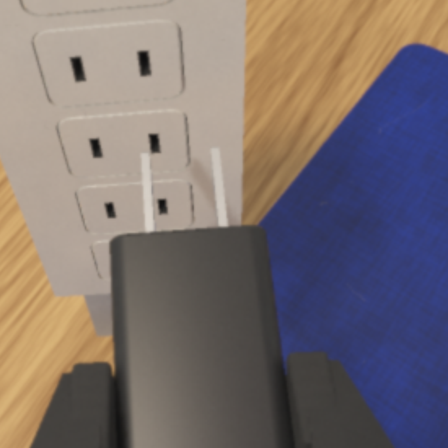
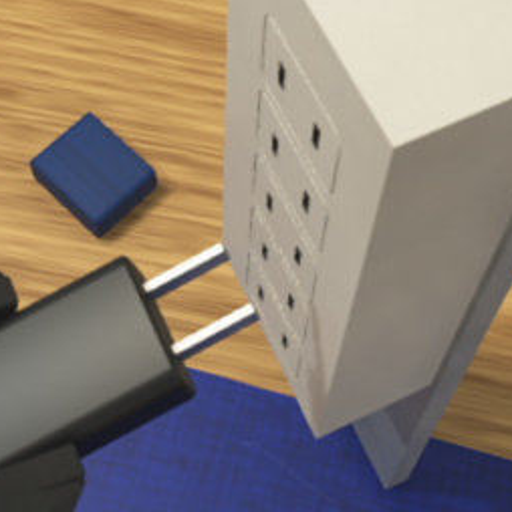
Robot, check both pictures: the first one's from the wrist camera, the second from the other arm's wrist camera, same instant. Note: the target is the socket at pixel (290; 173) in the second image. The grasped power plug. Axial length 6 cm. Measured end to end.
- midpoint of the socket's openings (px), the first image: [111, 66]
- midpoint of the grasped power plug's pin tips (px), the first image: [180, 155]
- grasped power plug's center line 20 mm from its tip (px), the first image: [189, 260]
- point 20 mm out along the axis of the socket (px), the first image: [111, 150]
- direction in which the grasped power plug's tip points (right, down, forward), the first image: [-0.04, -0.90, 0.44]
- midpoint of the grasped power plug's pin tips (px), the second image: [241, 280]
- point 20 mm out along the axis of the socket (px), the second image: [190, 214]
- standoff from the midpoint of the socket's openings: 15.1 mm
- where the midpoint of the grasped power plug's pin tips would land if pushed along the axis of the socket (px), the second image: [315, 248]
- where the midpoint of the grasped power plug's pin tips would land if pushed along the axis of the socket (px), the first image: [175, 94]
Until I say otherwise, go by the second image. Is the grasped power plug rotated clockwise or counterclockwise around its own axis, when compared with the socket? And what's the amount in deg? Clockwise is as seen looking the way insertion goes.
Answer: 0°
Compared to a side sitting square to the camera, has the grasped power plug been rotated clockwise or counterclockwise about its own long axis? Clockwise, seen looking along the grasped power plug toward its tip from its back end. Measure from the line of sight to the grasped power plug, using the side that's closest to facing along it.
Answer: counterclockwise
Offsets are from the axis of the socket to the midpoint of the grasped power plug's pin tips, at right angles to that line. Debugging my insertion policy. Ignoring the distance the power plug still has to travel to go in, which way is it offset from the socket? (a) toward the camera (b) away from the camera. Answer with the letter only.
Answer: b
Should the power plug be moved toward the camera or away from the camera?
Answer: toward the camera
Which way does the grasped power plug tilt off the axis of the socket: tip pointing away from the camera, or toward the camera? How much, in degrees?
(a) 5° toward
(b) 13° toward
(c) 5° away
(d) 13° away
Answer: b
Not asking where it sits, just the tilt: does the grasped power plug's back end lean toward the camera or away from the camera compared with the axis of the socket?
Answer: away
